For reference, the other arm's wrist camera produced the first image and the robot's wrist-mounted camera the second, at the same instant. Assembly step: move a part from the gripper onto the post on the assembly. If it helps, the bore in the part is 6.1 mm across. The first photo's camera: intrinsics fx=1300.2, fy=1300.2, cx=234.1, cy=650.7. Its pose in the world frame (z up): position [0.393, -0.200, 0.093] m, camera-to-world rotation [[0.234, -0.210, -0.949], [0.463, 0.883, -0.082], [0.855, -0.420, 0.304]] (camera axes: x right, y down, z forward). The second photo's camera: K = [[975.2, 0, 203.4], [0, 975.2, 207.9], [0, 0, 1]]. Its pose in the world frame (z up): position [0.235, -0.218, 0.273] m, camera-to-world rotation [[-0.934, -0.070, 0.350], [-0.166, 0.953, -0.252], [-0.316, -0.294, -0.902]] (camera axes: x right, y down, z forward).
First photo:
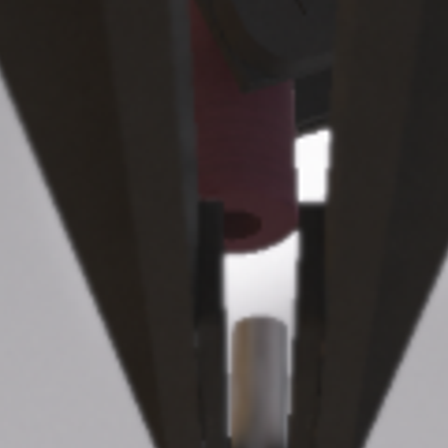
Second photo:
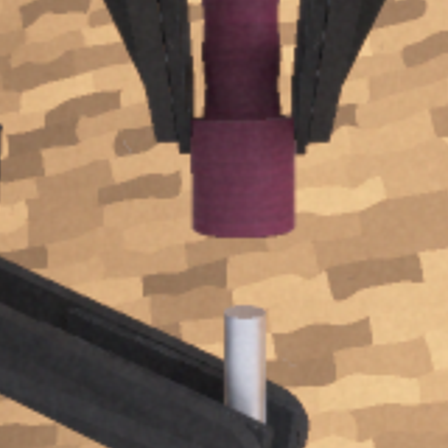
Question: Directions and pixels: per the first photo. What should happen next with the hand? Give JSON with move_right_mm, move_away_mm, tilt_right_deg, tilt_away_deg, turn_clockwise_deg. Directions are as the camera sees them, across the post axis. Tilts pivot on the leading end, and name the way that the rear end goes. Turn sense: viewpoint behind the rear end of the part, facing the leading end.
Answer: {"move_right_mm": 2.9, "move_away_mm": 2.0, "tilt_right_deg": 3, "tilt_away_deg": 3, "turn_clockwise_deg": 0}
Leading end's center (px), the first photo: [232, 225]
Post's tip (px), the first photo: [259, 328]
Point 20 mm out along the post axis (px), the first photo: [261, 154]
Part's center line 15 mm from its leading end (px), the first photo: [227, 92]
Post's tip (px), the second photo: [244, 311]
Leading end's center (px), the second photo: [243, 229]
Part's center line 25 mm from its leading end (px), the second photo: [241, 40]
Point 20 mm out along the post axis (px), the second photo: [244, 163]
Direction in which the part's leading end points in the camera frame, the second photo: [0.02, 0.99, 0.16]
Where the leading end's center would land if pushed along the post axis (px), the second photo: [243, 303]
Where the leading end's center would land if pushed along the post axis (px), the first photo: [231, 319]
